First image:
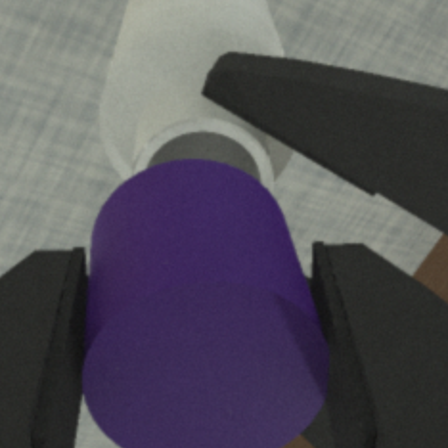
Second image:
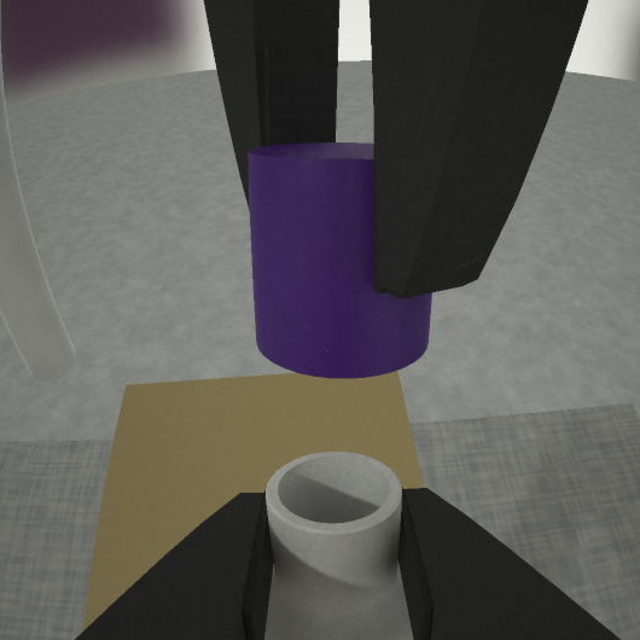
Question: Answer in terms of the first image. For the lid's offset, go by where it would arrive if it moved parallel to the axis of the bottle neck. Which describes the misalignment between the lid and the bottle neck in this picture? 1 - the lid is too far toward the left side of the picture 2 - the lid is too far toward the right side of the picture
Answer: 1
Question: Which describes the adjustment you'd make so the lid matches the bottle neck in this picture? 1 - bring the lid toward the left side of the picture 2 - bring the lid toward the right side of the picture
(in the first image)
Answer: 2
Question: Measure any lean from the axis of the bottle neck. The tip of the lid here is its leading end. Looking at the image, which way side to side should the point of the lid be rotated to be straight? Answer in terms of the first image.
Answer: Right
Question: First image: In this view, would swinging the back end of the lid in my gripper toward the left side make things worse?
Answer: No
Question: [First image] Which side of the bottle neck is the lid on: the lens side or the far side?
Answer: the lens side
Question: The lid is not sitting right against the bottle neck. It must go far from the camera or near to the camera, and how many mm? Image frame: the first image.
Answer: Far from the camera, by 3.6 mm.
